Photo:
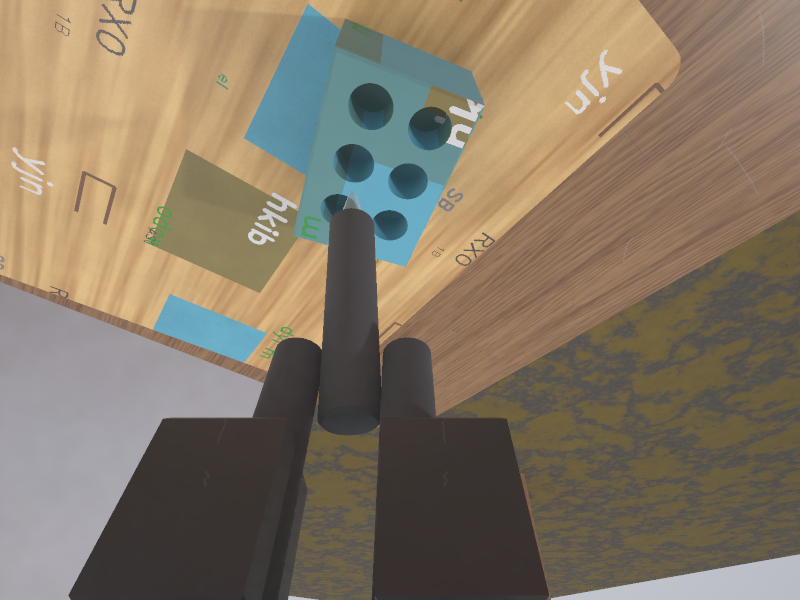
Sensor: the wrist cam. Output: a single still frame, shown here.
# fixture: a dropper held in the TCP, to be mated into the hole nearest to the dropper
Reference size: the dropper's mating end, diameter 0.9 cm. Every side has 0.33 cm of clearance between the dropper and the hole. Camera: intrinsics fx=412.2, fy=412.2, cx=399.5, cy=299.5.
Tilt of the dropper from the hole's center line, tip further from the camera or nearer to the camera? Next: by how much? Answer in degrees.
nearer, 4 deg
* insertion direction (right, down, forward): [0.00, -0.71, 0.70]

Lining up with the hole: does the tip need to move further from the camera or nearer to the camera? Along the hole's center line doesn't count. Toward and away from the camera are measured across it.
further

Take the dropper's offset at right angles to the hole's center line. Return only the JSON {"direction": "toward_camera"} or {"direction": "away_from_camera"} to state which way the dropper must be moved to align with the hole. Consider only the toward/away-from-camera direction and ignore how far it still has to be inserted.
{"direction": "away_from_camera"}
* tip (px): (352, 193)
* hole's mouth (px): (353, 163)
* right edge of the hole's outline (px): (373, 168)

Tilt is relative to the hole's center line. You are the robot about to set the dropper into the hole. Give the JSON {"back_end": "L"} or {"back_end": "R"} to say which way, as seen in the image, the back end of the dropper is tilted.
{"back_end": "R"}

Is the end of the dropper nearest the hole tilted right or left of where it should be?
left
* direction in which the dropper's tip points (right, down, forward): [-0.07, -0.77, 0.64]
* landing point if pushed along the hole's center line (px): (356, 162)
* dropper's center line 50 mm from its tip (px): (351, 307)
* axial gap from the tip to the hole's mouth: 22.0 mm
